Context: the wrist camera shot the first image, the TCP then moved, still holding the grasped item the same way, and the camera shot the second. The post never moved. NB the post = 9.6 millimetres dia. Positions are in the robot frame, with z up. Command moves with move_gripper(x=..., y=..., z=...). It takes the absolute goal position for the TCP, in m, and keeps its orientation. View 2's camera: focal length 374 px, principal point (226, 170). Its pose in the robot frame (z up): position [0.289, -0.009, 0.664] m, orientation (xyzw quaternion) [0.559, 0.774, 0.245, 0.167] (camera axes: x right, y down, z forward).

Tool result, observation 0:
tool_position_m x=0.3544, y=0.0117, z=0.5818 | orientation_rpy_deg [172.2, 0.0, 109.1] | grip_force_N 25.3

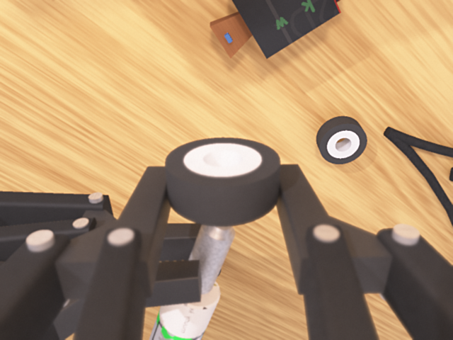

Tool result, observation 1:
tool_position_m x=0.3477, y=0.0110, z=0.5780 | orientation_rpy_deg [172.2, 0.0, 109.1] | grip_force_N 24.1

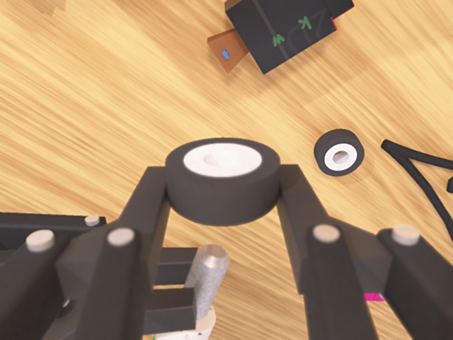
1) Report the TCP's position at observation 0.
x=0.3544, y=0.0117, z=0.5818
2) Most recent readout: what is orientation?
[172.2, 0.0, 109.1]
